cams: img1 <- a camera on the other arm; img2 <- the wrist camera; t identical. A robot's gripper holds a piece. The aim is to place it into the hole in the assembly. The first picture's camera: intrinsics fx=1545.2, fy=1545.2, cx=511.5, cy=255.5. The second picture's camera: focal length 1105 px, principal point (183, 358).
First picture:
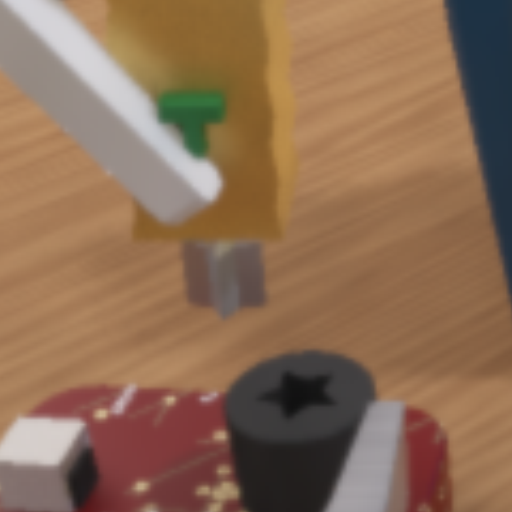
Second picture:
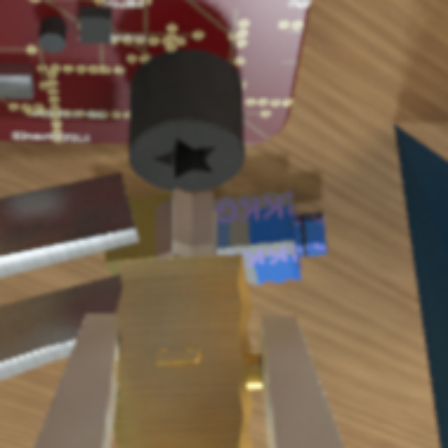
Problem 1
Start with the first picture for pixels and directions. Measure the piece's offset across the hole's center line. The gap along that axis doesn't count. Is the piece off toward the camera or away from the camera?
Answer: away from the camera
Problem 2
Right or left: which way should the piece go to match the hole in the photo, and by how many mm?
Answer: Right, 6.8 mm
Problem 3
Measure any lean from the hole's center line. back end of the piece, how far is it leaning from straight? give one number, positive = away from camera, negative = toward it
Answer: -2°
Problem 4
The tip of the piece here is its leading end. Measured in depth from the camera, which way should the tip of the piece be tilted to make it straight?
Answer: Toward the camera
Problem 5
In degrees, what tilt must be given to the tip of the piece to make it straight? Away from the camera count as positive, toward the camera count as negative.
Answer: -2°
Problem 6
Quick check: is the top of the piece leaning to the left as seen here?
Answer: No.
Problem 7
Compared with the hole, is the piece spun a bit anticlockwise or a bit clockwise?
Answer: anticlockwise
